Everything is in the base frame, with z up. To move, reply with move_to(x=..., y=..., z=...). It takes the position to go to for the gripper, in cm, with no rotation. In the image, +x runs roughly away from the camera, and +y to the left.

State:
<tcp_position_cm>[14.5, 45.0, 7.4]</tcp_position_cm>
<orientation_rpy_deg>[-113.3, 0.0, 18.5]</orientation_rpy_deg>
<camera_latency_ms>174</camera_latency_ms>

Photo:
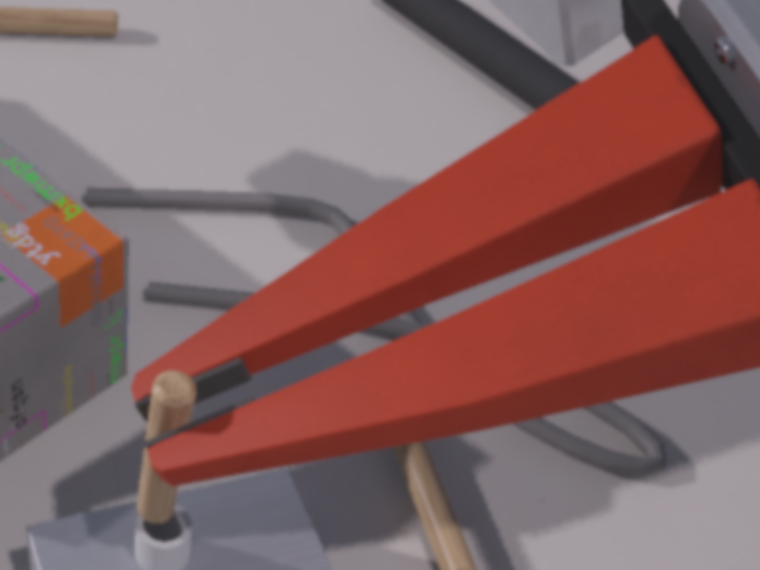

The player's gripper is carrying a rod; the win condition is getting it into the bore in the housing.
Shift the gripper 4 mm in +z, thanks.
move_to(x=14.5, y=45.0, z=7.8)
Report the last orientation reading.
[-113.3, 0.0, 18.5]
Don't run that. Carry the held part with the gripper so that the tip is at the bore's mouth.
move_to(x=14.3, y=44.8, z=7.1)
